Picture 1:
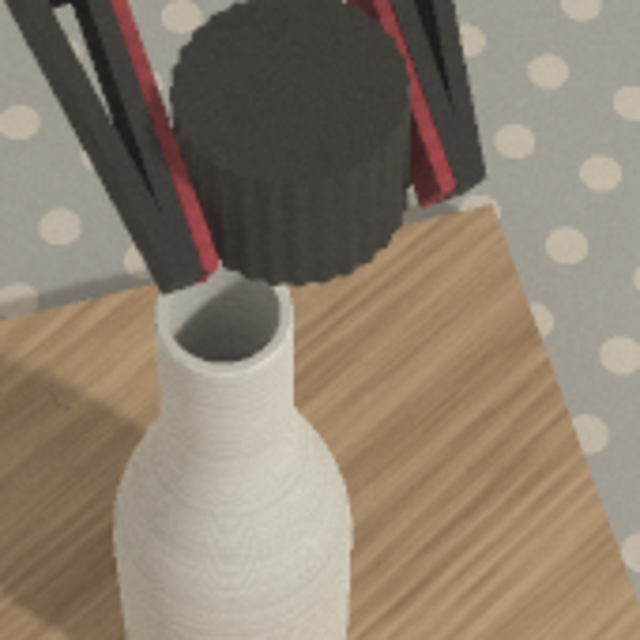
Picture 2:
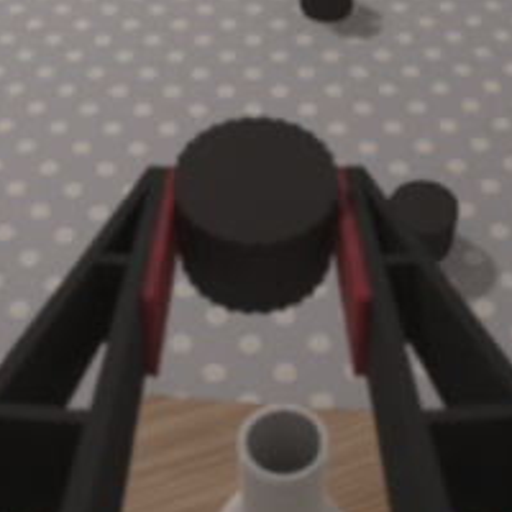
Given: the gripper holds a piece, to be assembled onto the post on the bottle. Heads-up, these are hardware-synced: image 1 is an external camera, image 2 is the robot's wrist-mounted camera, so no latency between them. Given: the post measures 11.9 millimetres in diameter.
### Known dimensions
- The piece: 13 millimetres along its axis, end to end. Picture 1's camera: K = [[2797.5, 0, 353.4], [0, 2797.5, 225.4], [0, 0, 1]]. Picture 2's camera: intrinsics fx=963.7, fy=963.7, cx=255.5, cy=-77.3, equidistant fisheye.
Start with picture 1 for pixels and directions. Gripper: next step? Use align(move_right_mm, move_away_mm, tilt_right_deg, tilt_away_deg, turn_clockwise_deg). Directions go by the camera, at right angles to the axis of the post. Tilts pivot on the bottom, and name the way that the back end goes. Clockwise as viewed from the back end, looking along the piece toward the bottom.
align(-5.9, 6.9, 2, -2, 0)
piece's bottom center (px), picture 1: (295, 190)
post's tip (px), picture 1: (223, 312)
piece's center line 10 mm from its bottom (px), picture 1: (291, 111)
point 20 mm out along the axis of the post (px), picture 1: (218, 188)
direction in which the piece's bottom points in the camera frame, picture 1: [0.01, 0.55, 0.83]
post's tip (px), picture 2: (283, 441)
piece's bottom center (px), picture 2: (255, 250)
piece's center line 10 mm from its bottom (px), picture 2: (255, 195)
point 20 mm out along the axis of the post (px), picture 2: (285, 364)
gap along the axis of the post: 30.7 mm
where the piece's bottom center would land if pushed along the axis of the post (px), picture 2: (258, 387)
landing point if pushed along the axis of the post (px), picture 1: (294, 383)
